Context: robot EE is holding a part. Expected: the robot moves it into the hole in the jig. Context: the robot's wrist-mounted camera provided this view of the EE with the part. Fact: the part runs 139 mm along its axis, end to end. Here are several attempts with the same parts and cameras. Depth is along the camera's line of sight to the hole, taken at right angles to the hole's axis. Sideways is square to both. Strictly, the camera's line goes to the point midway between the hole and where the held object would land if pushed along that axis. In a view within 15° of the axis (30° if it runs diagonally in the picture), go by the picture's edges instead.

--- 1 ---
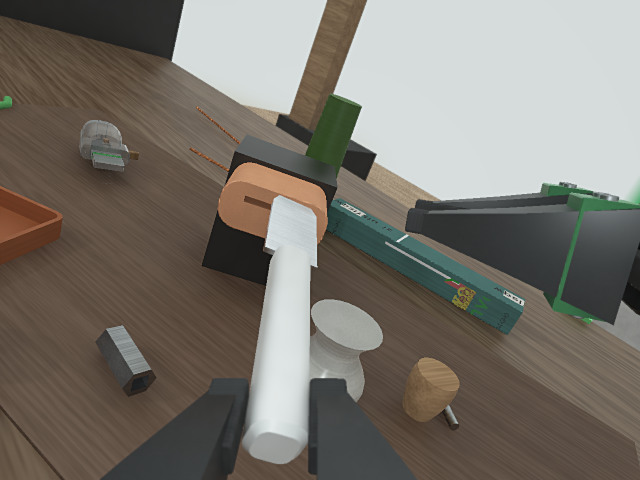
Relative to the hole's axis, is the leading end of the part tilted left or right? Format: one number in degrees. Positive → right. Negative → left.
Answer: -2
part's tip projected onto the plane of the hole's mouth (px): (295, 201)

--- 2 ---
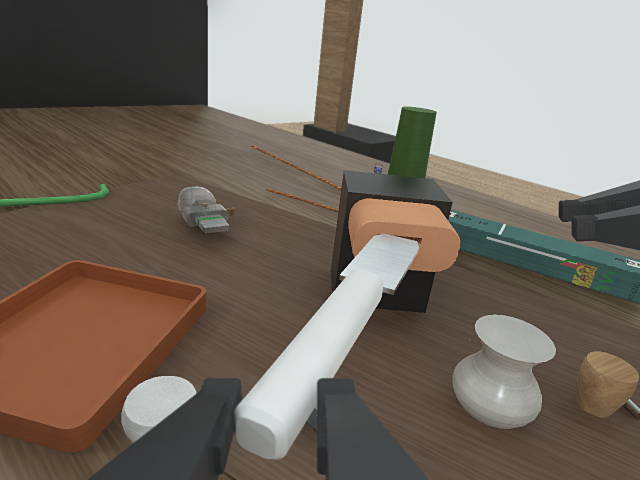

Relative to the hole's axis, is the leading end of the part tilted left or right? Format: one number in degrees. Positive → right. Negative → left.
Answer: 21
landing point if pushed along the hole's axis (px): (396, 230)

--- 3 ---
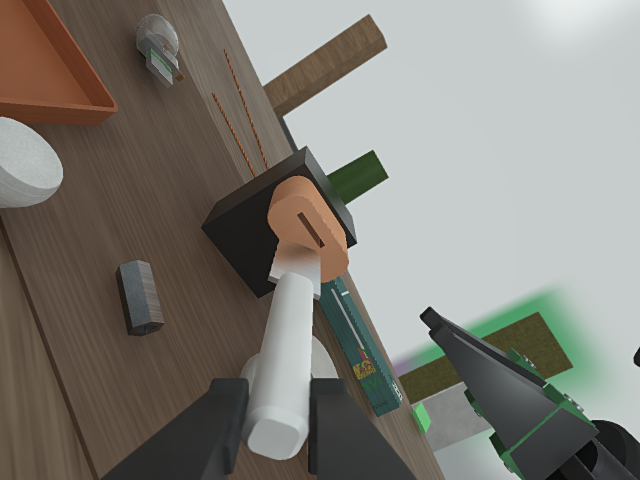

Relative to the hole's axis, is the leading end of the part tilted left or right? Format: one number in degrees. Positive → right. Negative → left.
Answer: 1
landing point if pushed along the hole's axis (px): (300, 236)

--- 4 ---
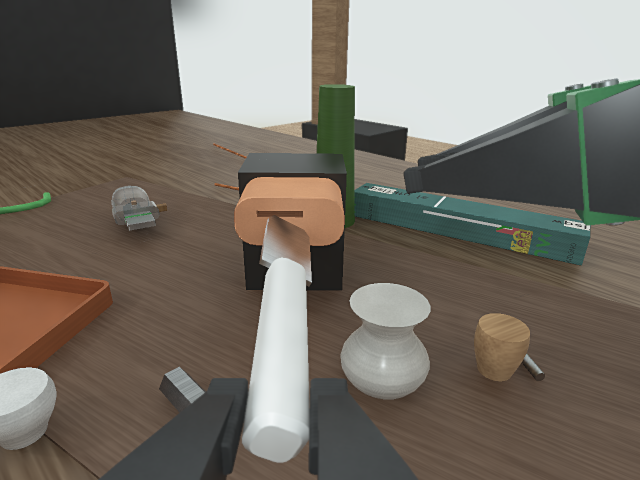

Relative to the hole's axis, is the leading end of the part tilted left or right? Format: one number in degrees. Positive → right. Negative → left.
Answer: -2
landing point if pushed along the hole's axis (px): (288, 223)

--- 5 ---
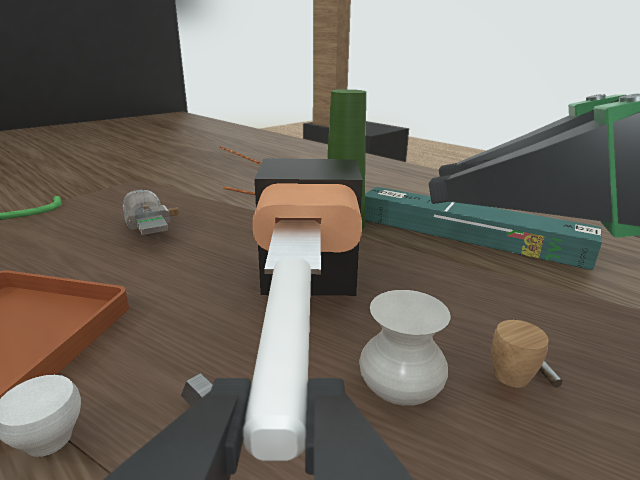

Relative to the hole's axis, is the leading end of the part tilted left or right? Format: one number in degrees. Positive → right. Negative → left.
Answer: 0
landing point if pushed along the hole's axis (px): (298, 220)

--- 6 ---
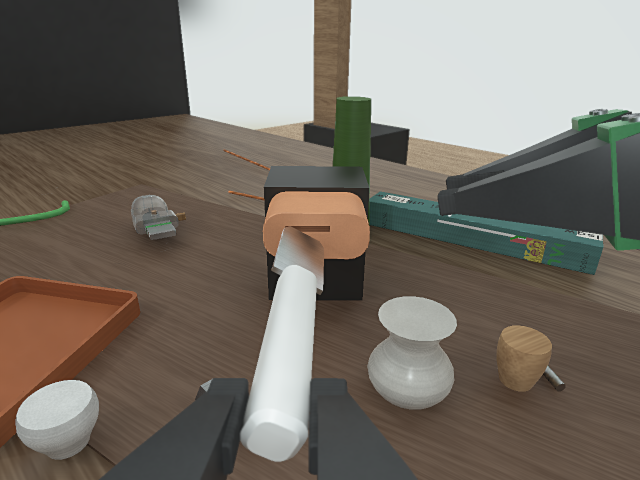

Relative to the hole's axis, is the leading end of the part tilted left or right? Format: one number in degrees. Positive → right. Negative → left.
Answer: 2
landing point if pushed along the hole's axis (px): (304, 231)

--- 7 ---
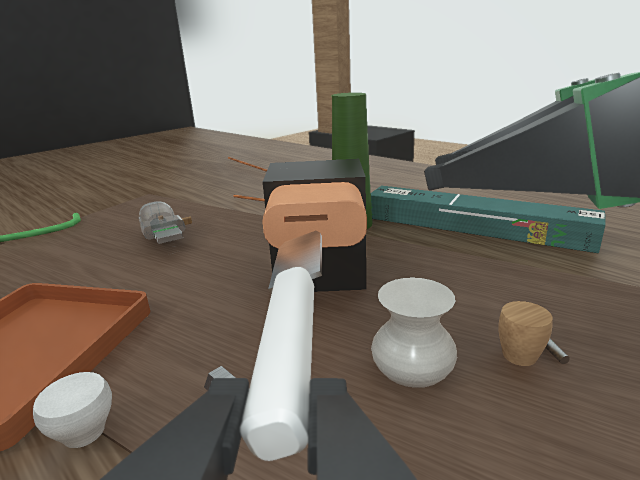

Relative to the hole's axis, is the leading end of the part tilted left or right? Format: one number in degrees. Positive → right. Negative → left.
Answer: 1
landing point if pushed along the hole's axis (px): (301, 228)

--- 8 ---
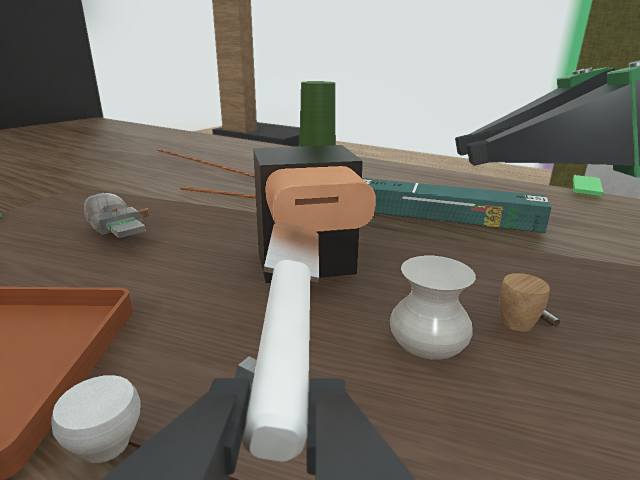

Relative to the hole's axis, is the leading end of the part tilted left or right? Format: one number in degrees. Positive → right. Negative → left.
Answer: 10
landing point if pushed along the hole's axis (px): (293, 219)
